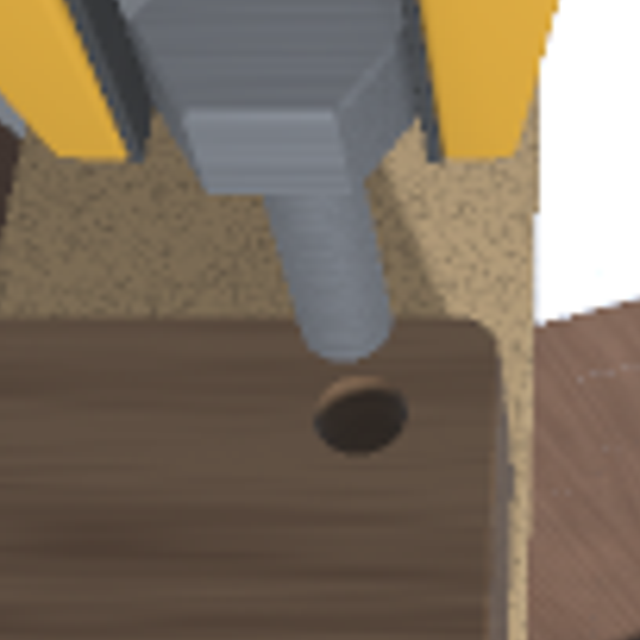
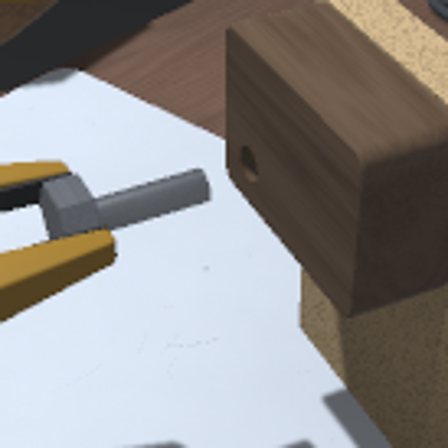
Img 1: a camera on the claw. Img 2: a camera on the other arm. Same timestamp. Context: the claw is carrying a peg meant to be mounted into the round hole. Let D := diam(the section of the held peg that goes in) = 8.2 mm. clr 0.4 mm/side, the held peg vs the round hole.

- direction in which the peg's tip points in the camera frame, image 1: [0.00, 0.48, 0.88]
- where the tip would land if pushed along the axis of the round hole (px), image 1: [364, 392]
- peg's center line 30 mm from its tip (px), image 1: [287, 82]
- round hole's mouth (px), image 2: [248, 163]
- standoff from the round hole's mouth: 11.5 mm
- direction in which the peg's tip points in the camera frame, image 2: [0.91, -0.30, 0.30]
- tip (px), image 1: [346, 323]
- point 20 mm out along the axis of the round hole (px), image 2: [169, 185]
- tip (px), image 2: [203, 184]
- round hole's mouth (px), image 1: [360, 414]
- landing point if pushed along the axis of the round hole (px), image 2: [248, 172]
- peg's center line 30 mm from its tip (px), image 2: [80, 221]
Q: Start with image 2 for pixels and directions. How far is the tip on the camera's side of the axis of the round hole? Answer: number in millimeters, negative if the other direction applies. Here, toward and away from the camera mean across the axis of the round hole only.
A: -1.7
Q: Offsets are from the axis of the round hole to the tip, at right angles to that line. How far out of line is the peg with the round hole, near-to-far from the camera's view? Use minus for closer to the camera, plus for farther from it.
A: +1.7 mm
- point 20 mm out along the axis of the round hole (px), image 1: [327, 289]
